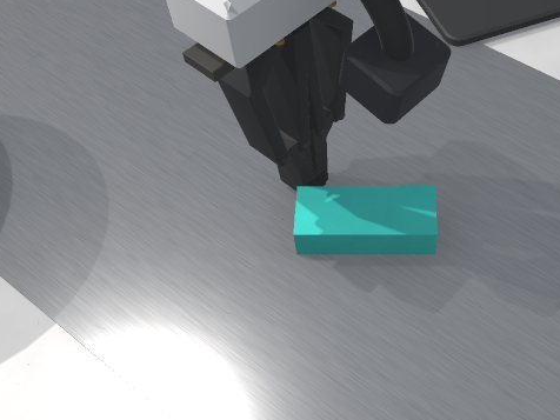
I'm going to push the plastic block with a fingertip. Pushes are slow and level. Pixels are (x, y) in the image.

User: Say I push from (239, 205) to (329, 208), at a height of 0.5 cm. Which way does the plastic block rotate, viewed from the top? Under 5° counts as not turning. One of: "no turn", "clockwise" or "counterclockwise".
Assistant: clockwise
